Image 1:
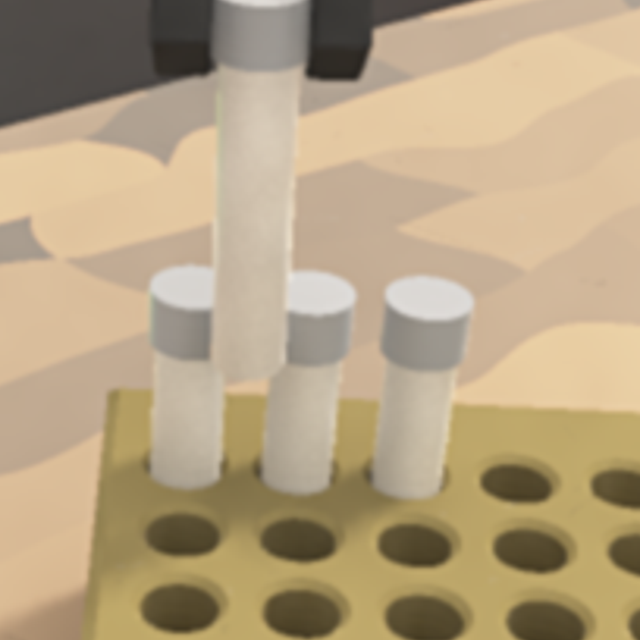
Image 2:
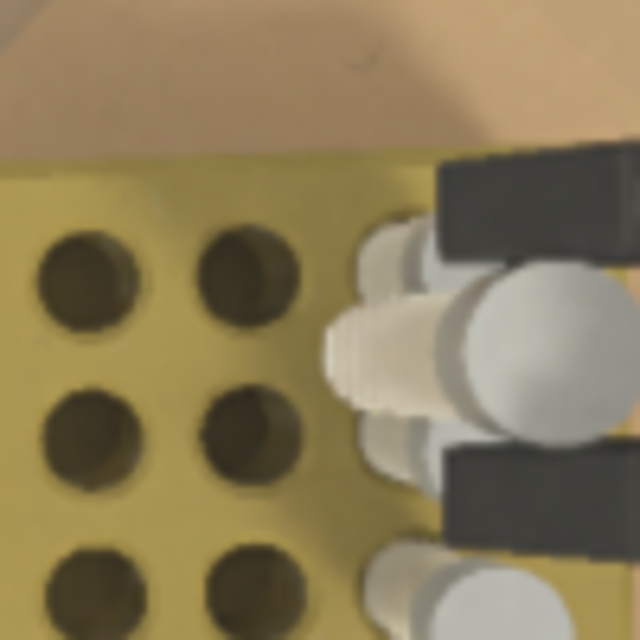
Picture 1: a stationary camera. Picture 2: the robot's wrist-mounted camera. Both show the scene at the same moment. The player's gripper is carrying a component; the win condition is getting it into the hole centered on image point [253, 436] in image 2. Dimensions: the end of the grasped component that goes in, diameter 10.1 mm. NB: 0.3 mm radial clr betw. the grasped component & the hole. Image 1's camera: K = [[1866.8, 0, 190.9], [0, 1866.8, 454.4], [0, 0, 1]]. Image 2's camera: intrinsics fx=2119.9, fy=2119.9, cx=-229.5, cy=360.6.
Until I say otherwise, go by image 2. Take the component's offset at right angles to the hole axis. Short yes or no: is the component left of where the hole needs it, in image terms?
No
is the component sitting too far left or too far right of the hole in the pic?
too far right
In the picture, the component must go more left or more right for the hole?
More left
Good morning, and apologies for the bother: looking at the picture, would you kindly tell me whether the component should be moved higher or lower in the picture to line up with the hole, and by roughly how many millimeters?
Lower, by 9 mm
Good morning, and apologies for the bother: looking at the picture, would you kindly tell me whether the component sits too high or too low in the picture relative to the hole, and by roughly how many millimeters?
Too high, by 9 mm
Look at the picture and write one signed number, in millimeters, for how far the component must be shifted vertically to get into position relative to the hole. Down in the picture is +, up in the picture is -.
+9 mm
